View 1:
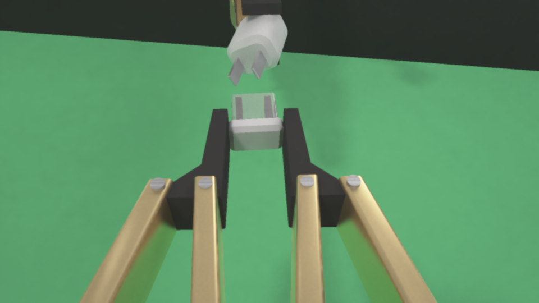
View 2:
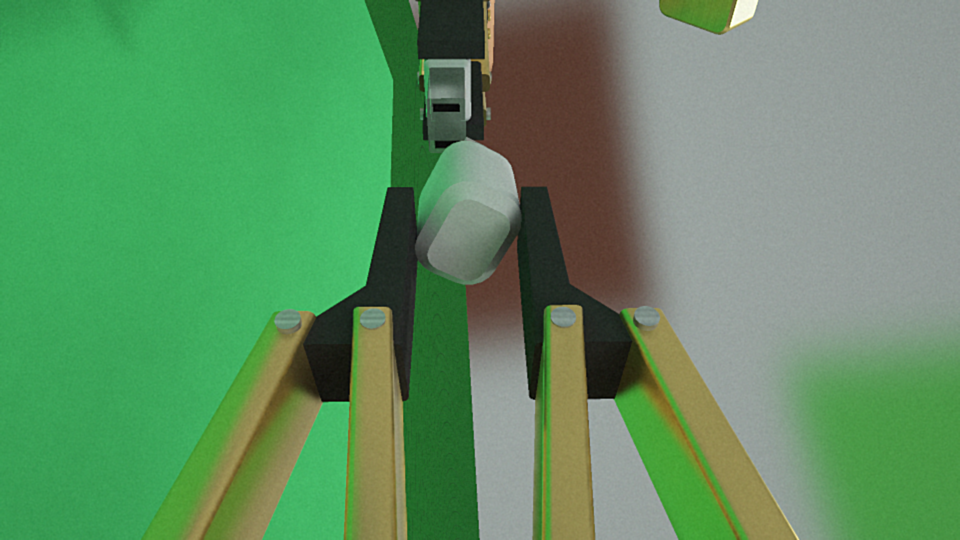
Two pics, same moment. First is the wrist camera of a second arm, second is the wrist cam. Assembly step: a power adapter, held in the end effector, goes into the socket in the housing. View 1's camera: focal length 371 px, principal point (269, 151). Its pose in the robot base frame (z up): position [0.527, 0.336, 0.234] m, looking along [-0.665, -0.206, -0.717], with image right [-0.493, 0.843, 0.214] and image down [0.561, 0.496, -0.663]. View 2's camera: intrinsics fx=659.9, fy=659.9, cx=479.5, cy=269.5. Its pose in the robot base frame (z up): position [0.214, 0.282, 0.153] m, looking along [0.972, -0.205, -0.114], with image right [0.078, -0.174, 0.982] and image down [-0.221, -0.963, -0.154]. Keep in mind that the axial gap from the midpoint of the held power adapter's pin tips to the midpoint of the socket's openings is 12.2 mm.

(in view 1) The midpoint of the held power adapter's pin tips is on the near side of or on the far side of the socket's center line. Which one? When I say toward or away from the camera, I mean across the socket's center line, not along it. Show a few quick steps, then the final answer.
View 1: tip at (243, 77), socket at (253, 103)
View 2: tip at (464, 163), socket at (446, 126)
Let g be the gap along the axis, d the offset away from view 1's camera, and s the offset to the right in view 1
s ≈ -3.4 mm
In view 1 it looks 11.8 mm out along the axis: 0.64 g - 0.77 d - 0.01 s = 11.8
In view 2 it looks 5.2 mm across the axis (right is positive): -1.0 d - 0.01 s = 5.2
Solving: g = 12.2 mm, d = -5.2 mm
Answer: Near side

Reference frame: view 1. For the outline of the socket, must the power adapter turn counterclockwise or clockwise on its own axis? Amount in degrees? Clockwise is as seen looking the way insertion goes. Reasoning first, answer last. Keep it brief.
Across its tip, its midline runs from (240, 72) to (246, 83)
Matched to the socket, that would run from (243, 72) to (243, 83)
So it's rolled about 28° clockwise
Answer: Counterclockwise, 28°

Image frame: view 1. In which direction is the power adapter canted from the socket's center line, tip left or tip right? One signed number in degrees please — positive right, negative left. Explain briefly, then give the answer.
Tip at (243, 77)
30 mm back along its center line: (257, 42)
If it were straight, that would be at (241, 43)
The difference has a component of 16.8 px right
At about 1.95 px/mm, that's 16.8 / 1.95 = 8.6 mm
Its tail end leans asin(8.6 / 30) = 17° that way, so its tip points left
Answer: -17

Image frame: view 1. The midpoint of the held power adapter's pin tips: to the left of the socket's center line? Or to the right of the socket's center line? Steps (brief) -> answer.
Tip at (243, 77), socket at (253, 103)
Gap along the axis ≈ 12.2 mm
Pushed straight in, it lands at (244, 94)
Its miss has a component of 7.7 px left
Scale that way ≈ 2.26 px/mm
Offset = 7.7 / 2.26 = 3.4 mm
Answer: Left

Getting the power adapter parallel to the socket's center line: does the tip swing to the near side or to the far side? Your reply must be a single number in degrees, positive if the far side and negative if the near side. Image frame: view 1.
0

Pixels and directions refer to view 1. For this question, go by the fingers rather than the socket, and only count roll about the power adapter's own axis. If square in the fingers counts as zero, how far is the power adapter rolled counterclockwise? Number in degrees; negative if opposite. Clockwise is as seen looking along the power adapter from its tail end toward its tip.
-28
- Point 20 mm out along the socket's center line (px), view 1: (250, 76)
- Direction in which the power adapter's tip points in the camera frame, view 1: [-0.20, 0.73, -0.65]
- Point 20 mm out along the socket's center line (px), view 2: (445, 170)
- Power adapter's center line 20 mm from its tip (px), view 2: (465, 192)
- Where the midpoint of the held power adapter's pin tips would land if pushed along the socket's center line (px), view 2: (464, 136)

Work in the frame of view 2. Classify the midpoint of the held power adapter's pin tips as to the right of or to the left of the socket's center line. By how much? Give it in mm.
Right, 5.1 mm

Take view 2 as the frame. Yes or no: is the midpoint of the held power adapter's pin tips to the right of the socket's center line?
Yes
